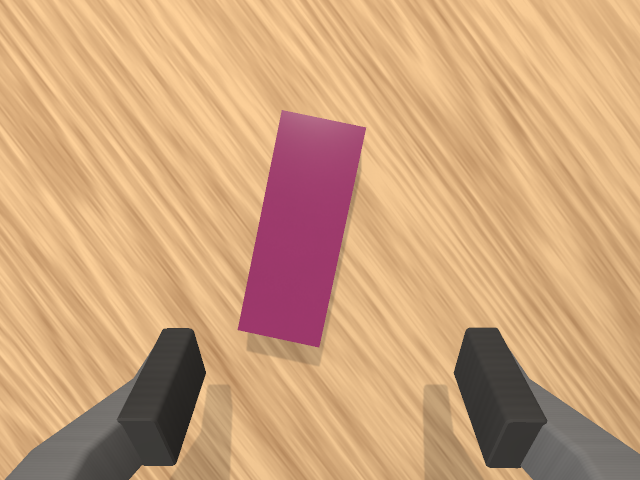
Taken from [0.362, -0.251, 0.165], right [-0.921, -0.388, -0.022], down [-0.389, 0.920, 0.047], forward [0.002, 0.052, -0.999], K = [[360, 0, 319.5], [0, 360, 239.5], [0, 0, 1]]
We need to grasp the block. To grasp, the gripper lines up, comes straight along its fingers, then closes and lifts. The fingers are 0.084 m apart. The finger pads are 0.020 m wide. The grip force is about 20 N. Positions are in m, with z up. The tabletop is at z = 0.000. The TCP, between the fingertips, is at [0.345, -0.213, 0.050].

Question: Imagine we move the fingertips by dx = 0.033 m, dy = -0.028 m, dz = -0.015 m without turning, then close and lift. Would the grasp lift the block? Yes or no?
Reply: No

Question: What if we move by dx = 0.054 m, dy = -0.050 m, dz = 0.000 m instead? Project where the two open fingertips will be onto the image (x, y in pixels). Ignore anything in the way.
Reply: [103, 146] and [365, 143]

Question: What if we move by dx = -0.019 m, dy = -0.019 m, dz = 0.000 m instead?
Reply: [275, 321] and [537, 321]

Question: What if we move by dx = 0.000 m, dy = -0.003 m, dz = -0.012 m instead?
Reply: [215, 331] and [449, 331]
